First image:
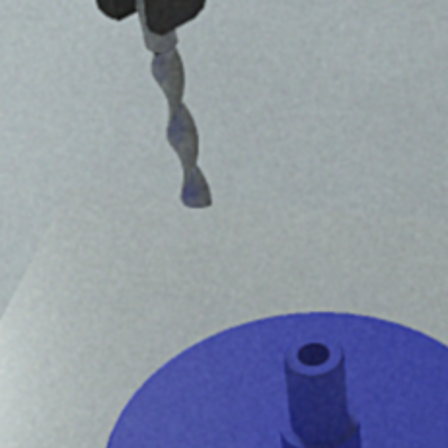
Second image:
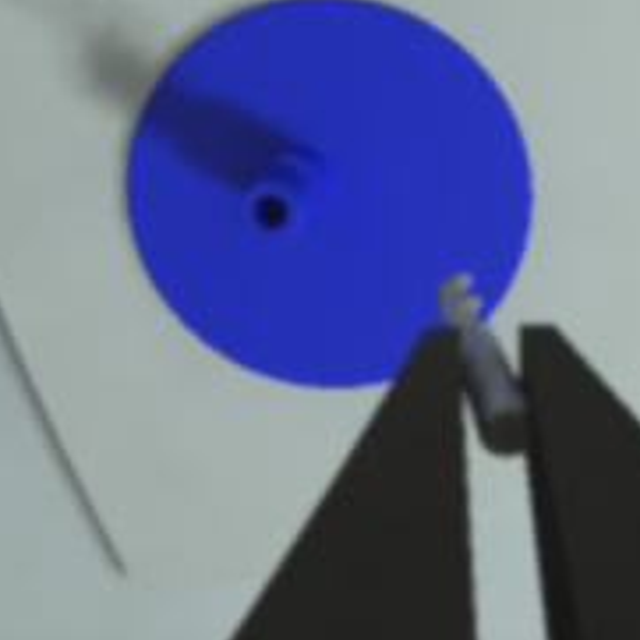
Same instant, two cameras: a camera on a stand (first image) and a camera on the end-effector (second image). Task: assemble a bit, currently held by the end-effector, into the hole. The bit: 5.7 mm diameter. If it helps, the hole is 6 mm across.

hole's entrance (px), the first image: (313, 354)
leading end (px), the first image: (197, 204)
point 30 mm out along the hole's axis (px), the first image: (302, 226)
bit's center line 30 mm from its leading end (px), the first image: (167, 69)
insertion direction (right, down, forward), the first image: [0.05, 0.80, 0.60]
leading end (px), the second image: (453, 285)
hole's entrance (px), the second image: (270, 212)
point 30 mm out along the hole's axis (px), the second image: (238, 252)
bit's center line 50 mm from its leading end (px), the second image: (492, 389)
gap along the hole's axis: 17 mm
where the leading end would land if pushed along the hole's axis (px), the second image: (452, 259)
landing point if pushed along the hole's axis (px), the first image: (206, 272)
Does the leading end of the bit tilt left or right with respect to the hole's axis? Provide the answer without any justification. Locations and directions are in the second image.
left
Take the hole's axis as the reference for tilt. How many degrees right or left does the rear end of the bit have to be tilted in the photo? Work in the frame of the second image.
3.8° left.
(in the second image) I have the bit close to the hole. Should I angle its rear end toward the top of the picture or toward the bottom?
Bottom
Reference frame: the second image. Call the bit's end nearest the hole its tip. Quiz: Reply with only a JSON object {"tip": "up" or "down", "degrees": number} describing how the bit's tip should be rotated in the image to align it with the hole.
{"tip": "up", "degrees": 1.6}
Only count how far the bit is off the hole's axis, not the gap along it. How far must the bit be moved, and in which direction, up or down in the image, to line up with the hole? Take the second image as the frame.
7 mm up
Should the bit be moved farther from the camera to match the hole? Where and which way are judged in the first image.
No
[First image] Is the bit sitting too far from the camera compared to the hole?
Yes
